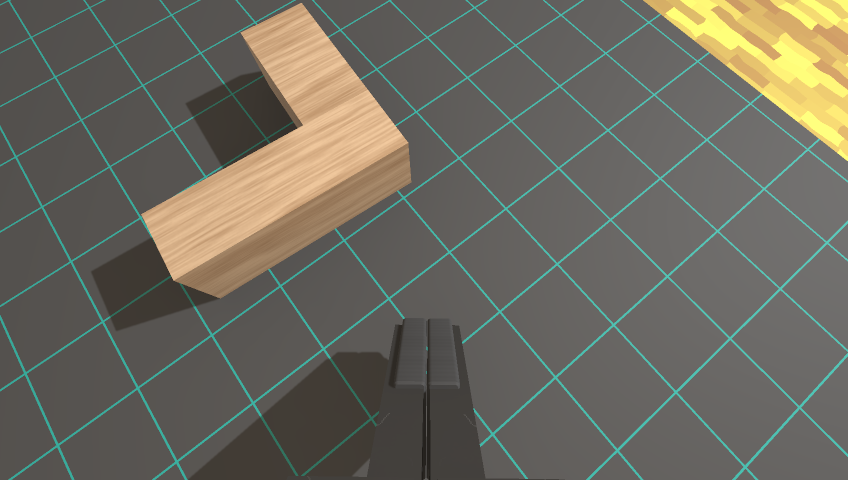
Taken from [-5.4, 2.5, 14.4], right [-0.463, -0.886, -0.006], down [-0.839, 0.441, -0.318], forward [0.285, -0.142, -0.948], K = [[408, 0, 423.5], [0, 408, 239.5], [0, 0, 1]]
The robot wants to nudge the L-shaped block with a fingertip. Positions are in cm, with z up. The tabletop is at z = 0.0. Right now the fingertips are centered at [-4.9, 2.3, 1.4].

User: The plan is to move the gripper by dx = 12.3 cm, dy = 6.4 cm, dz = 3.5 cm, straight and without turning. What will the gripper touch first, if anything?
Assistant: The L-shaped block

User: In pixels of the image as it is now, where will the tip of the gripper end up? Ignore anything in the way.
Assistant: [33, 65]

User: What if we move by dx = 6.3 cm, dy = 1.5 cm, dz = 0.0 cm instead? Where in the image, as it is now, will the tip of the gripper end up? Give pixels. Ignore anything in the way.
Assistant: [304, 209]
